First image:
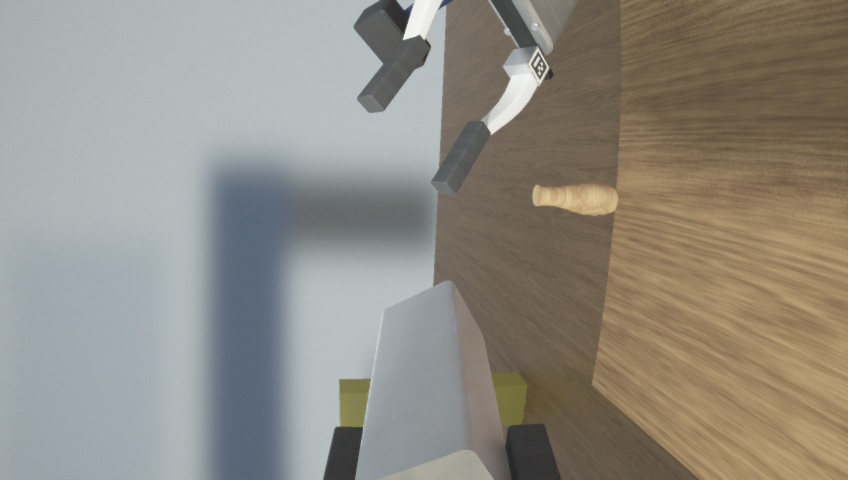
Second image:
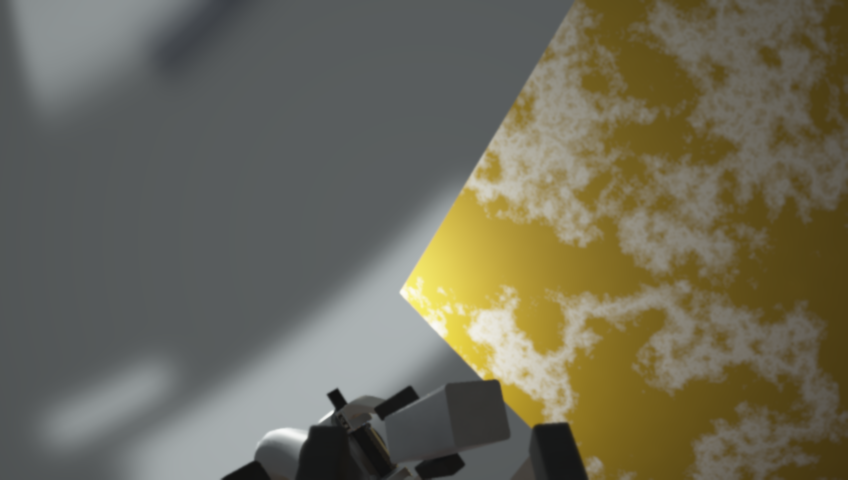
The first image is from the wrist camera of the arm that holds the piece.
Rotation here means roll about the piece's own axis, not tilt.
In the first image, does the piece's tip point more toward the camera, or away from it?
away
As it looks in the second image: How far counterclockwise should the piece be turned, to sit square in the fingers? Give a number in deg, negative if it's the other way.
+27.3
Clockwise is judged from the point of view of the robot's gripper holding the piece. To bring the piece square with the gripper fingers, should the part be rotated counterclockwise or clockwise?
clockwise
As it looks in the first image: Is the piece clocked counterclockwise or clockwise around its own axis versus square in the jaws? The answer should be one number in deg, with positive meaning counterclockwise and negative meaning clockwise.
+27.3
